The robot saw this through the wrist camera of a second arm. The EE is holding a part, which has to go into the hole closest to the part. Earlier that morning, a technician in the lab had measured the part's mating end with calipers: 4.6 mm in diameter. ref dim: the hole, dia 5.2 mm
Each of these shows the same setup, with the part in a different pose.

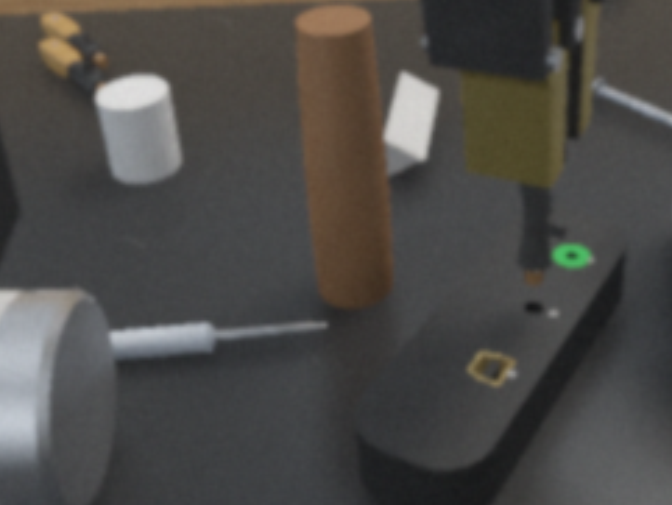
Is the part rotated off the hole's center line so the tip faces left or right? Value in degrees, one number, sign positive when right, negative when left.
0
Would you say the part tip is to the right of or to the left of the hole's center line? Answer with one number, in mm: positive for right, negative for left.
-0.2
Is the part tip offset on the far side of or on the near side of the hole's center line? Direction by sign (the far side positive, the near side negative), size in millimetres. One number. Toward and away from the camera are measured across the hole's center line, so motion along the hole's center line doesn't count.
0.0
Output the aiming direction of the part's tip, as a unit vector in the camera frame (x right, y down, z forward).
[0.06, 0.86, 0.51]
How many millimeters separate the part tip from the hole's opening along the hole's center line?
8.8 mm

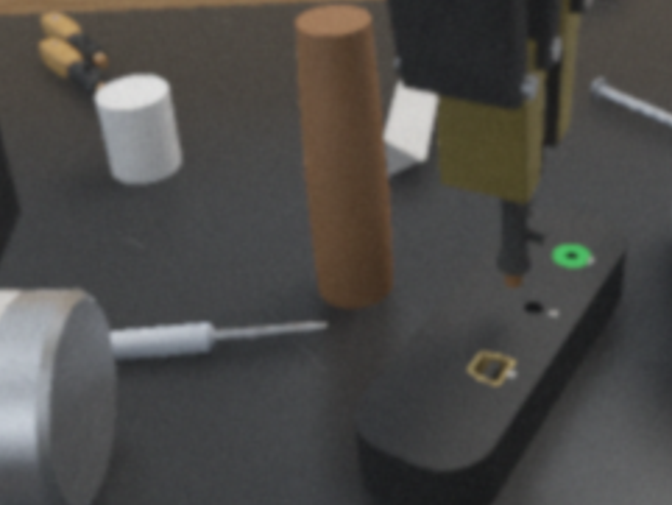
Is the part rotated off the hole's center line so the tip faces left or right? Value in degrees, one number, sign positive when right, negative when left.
0
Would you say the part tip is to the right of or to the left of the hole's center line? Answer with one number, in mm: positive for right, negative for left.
-5.1
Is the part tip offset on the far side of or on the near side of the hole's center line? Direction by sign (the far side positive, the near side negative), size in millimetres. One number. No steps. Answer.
-2.5
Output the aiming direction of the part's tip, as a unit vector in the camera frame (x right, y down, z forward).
[0.07, 0.82, 0.57]
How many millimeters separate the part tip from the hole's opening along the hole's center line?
9.9 mm

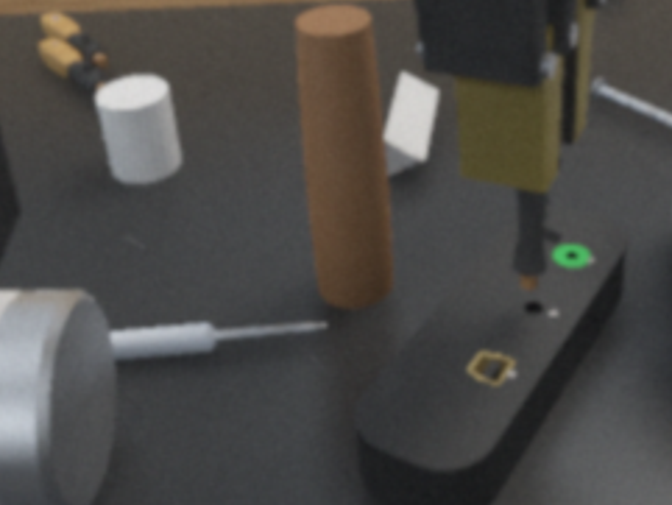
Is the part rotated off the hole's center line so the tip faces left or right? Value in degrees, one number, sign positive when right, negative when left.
0
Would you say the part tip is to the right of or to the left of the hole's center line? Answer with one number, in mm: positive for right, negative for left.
-1.3
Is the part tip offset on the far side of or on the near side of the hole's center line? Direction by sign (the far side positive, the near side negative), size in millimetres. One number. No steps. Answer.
-0.2
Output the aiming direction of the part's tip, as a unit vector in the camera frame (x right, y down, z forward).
[0.06, 0.86, 0.51]
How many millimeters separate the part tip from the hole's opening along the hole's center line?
7.5 mm

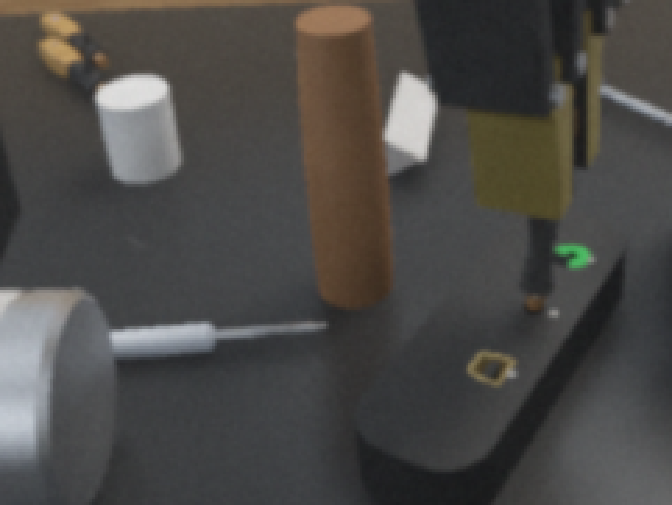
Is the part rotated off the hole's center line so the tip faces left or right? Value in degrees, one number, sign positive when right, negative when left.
-3
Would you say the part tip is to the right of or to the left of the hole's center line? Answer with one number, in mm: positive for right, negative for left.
0.2
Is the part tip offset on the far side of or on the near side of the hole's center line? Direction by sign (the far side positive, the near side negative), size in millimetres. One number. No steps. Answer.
0.2
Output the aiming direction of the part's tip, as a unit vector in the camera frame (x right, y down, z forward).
[0.02, 0.84, 0.55]
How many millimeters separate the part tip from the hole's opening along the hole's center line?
1.1 mm

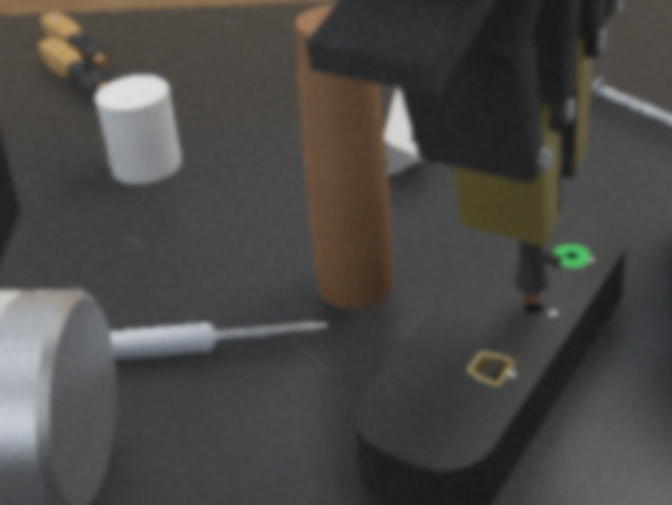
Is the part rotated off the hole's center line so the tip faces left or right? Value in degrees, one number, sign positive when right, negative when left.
1
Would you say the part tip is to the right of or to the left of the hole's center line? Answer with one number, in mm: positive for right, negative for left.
-0.7
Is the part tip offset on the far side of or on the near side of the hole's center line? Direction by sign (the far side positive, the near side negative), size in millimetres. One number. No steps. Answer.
1.2
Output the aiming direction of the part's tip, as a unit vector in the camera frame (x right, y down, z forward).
[0.10, 0.74, 0.67]
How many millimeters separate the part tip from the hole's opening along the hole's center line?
2.5 mm

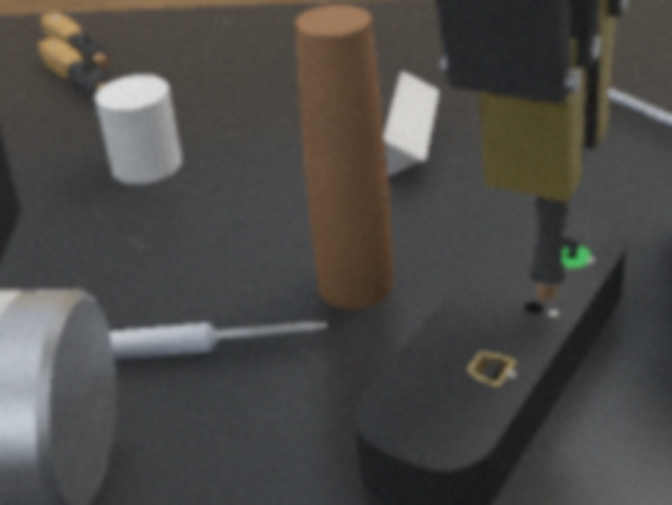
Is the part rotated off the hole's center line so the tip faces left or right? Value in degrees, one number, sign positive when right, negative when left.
-1
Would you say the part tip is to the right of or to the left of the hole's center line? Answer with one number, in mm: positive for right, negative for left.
3.1
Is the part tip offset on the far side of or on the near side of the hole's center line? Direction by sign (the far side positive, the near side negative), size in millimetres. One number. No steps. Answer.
-0.8
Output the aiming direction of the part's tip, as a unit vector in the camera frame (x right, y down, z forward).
[0.04, 0.88, 0.47]
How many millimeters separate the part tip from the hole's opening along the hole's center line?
5.0 mm
